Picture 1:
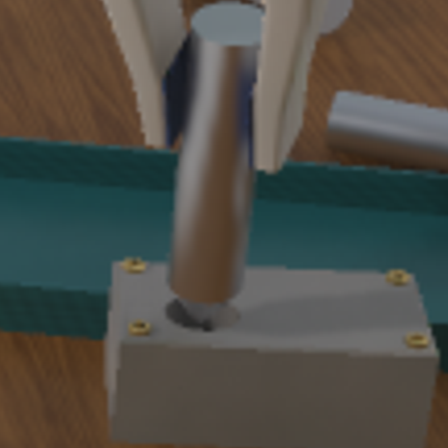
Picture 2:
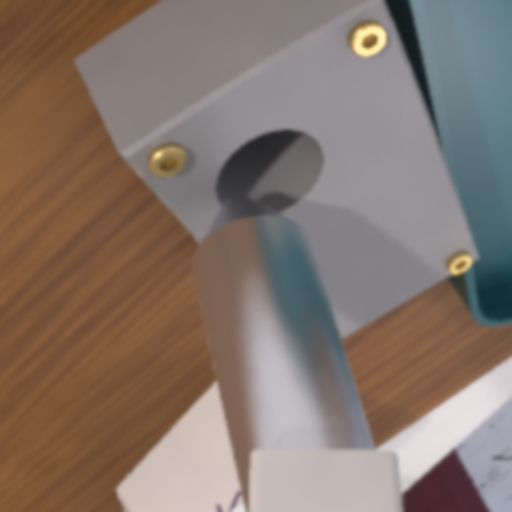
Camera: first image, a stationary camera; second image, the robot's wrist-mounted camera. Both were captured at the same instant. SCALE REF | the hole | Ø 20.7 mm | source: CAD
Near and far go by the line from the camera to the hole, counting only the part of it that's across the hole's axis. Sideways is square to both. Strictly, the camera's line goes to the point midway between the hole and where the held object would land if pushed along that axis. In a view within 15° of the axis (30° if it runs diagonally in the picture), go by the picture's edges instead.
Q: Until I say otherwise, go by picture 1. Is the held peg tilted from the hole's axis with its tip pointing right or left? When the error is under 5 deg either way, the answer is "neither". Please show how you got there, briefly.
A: Tip at (201, 316)
50 mm back along its center line: (218, 161)
If it were straight, that would be at (220, 143)
The difference has a component of 0.0 px right
At about 3.93 px/mm, that's 0.0 / 3.93 = 0.0 mm
Its back end leans asin(0.0 / 50) = 0° that way
Answer: neither

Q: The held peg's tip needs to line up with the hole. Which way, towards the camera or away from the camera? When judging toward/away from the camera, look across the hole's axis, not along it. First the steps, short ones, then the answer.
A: Picture 1: tip at (201, 316), hole at (202, 313)
Picture 2: tip at (237, 204), hole at (270, 175)
Let g be the gap along the axis, d the offset away from picture 1's camera, and s the offset to the right in picture 1
s ≈ -0.2 mm
In picture 1 it looks -1.0 mm out along the axis: 0.89 g + 0.45 d = -1.0
In picture 2 it looks -7.5 mm across the axis (right is positive): 1.0 d - 0.09 s = -7.5
Solving: g = 2.7 mm, d = -7.5 mm
Answer: Away

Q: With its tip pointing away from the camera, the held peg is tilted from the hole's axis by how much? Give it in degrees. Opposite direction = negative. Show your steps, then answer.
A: If it were straight, the held peg would be seen about 63° from end-on
It's seen about 52° from end-on
Its back end leans 63 - 52 = 11° towards the camera, so its tip points away from the camera
Answer: 11
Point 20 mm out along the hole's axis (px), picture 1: (209, 246)
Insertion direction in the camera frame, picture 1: [-0.03, 0.84, 0.54]
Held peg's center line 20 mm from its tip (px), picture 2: (261, 292)
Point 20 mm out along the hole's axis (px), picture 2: (317, 251)
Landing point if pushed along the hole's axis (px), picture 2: (232, 194)
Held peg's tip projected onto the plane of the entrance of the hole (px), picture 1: (200, 325)
